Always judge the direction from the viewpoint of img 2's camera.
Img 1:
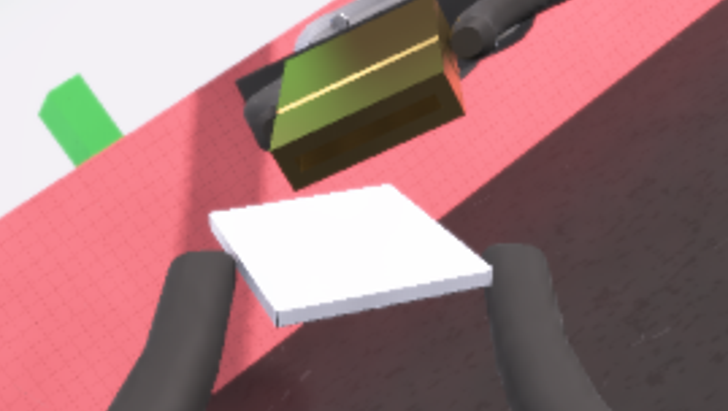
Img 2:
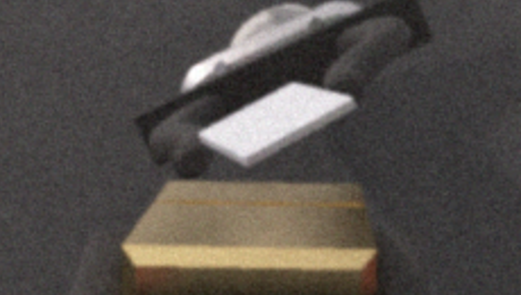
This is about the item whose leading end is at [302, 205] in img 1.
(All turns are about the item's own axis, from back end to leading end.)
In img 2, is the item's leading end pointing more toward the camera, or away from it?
Toward
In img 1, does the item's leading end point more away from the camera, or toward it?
Away
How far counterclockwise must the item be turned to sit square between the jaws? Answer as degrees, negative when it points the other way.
1.6
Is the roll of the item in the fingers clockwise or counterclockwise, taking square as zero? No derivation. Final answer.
Clockwise
